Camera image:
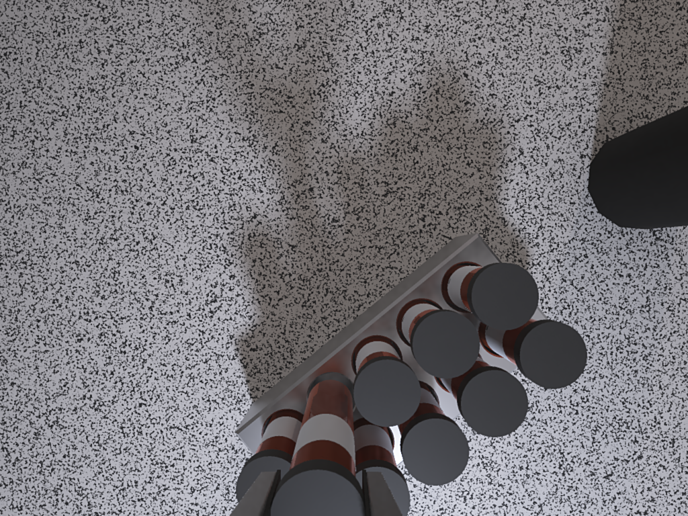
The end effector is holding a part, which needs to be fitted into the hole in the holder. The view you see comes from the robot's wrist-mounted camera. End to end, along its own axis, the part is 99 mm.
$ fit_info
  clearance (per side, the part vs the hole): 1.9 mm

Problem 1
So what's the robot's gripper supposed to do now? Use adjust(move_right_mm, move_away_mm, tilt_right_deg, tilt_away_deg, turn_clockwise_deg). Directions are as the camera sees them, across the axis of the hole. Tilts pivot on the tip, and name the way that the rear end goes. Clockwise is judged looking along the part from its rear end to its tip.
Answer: adjust(0.9, 0.7, 0, 0, 0)
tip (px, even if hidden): x=330, y=401
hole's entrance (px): x=332, y=397
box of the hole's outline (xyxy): [307, 373, 356, 421]
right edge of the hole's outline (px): x=356, y=399
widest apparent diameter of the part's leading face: 40 px
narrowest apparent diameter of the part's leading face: 39 px
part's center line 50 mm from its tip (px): x=325, y=443
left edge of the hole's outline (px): x=307, y=395
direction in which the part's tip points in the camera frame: [0.01, -0.01, 1.00]
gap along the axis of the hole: 7.6 mm
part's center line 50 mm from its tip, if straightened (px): x=326, y=442
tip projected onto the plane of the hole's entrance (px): x=330, y=396
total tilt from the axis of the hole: 0.4°
